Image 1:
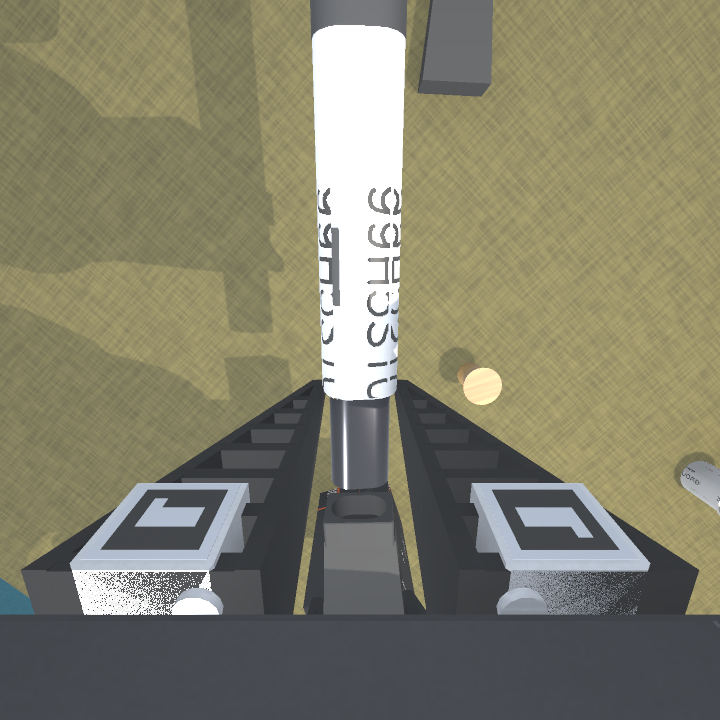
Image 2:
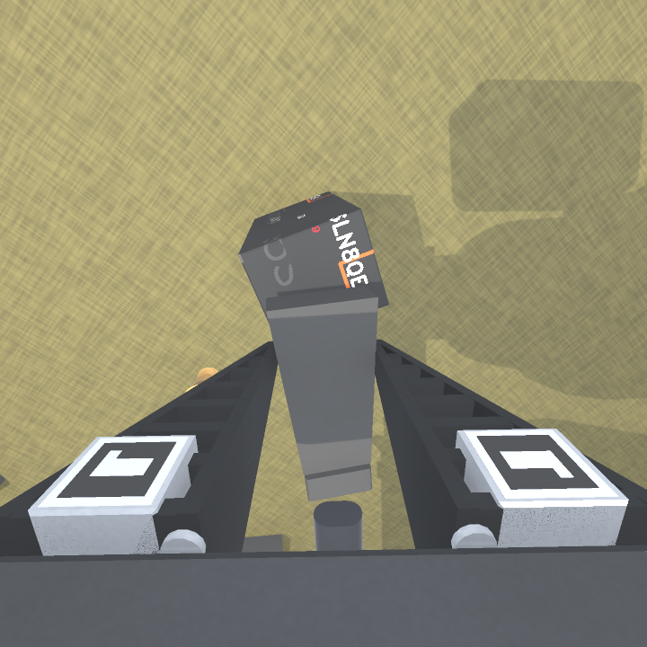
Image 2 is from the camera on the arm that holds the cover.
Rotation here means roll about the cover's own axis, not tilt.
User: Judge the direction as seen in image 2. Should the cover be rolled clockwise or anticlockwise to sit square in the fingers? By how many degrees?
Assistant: 9° clockwise
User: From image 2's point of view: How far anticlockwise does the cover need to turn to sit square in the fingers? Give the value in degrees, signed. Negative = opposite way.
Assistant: -9
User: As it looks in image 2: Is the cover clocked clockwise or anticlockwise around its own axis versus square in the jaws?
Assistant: Anticlockwise
